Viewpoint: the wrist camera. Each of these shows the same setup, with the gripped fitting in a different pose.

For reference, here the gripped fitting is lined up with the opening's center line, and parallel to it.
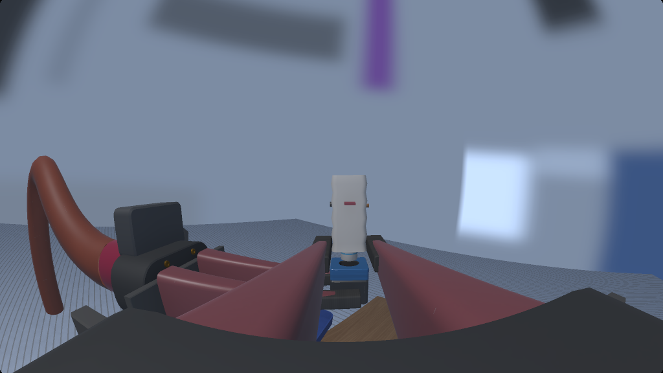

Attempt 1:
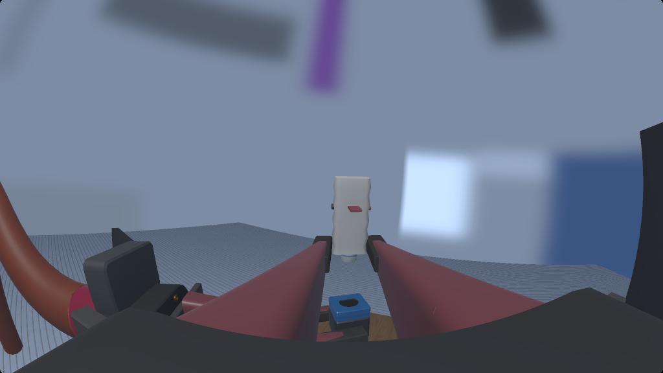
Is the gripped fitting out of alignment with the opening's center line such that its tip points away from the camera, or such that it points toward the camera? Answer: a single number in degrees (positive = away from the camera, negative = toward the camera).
7
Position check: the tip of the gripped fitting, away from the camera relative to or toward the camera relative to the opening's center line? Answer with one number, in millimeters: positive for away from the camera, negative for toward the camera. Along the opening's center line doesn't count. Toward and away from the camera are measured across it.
2
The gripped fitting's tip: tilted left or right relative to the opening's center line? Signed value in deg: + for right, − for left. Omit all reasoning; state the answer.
-3
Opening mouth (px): (348, 302)

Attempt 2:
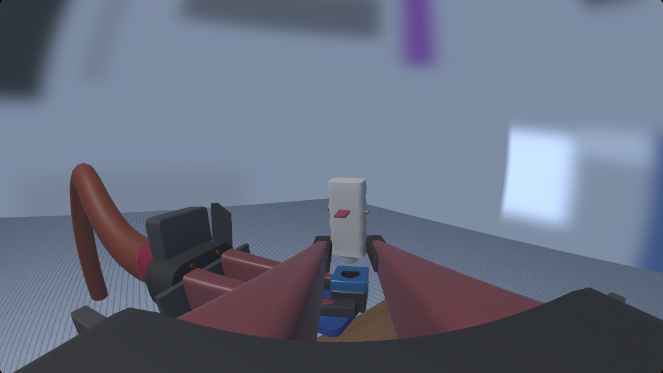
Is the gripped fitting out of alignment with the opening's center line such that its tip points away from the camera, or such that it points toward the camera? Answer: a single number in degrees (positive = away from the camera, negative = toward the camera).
8
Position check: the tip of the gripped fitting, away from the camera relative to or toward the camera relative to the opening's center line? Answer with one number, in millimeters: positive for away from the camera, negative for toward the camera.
-3
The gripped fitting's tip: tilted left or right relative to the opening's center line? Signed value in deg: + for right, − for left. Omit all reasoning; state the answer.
1
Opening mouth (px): (350, 273)

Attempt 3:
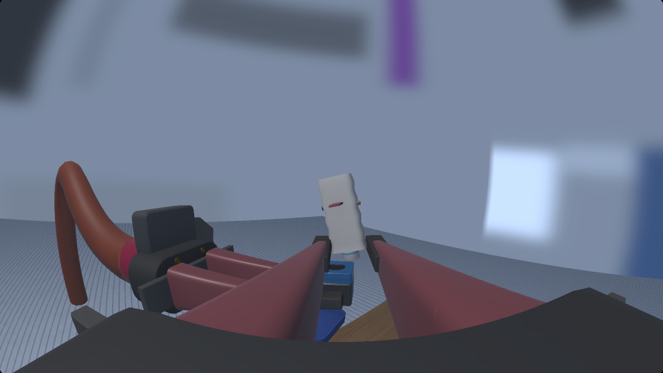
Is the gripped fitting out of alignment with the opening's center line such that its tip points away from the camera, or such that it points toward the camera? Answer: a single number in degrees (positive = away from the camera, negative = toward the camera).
-2
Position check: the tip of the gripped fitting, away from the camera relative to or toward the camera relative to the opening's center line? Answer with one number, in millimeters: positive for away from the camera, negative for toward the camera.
-9
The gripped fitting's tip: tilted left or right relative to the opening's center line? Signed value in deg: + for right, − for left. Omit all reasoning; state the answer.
11
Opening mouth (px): (335, 266)

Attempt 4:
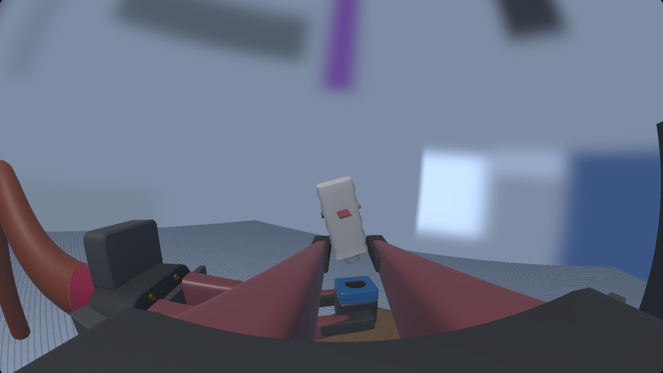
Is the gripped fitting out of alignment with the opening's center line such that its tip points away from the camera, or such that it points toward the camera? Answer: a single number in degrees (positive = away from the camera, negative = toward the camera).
14
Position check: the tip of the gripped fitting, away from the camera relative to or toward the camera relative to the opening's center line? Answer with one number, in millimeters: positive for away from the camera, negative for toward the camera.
9
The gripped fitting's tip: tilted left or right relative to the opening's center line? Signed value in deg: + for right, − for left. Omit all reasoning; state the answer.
12
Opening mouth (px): (355, 283)
